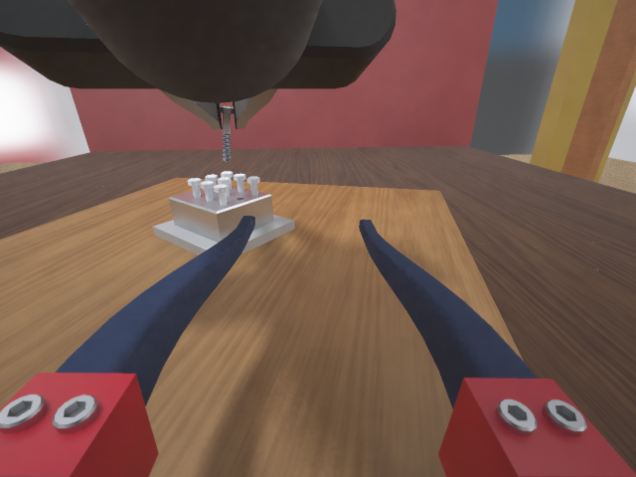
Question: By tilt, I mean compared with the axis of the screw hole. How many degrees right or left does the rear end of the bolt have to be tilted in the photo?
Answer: 7.0° left.

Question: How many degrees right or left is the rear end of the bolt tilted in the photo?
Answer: 7.0° right.

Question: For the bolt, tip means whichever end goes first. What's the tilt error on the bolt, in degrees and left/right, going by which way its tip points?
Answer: 7.0° left

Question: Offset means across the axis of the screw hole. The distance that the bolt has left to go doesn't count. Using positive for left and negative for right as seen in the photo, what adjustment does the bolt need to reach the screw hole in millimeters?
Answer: -6.3 mm

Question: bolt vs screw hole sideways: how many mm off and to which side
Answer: 6.3 mm, left
